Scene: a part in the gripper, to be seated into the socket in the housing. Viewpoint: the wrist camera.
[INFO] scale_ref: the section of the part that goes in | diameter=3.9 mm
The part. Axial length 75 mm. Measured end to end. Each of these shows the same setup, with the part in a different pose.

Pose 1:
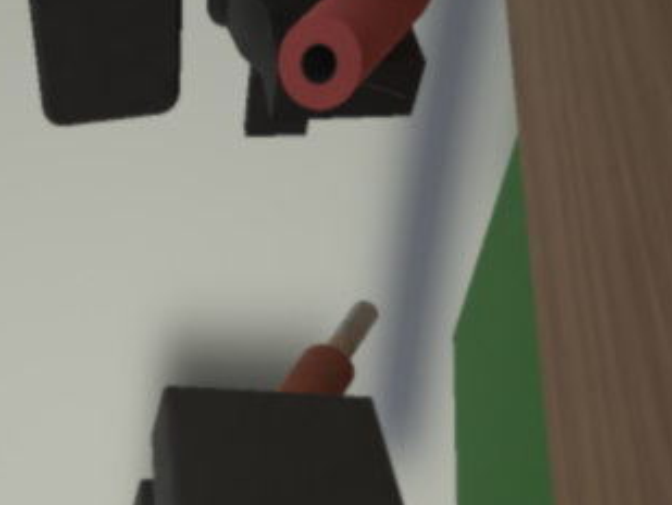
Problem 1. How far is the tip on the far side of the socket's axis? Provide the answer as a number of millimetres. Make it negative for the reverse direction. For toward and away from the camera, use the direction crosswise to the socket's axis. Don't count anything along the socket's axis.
20.2

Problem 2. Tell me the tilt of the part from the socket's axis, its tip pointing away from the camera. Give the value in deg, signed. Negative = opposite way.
-1

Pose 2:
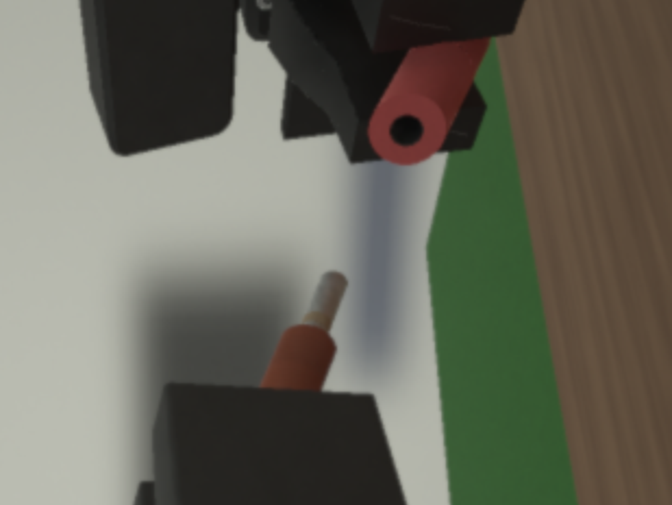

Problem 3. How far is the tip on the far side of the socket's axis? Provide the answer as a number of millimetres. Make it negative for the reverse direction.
10.5

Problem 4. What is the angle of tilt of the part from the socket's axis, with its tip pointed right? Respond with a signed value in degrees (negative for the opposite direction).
-4

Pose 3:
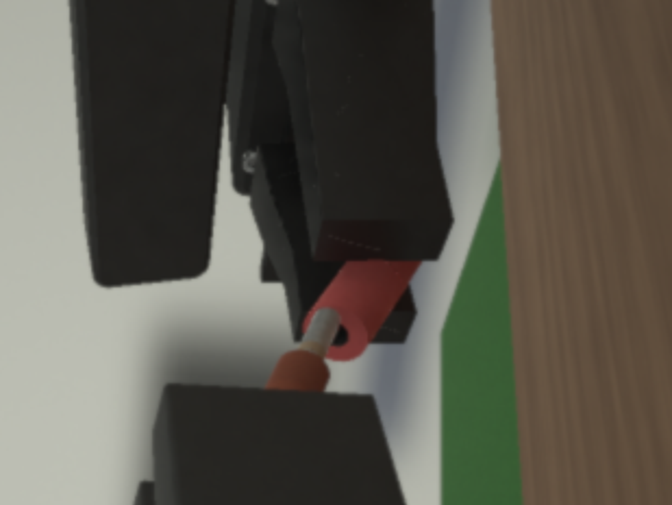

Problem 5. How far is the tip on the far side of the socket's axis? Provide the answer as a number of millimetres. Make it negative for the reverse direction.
-4.1

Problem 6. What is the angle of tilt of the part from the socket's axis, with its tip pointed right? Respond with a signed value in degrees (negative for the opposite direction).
-7

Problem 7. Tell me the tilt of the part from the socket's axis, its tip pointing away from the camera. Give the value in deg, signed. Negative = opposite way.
4

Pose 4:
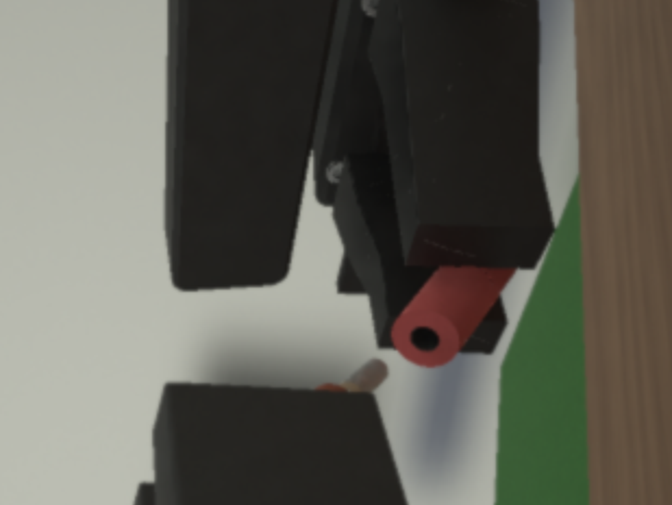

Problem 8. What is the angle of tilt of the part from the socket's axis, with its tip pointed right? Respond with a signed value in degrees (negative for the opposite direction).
6

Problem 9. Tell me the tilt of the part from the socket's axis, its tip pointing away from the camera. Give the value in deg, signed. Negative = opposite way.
8
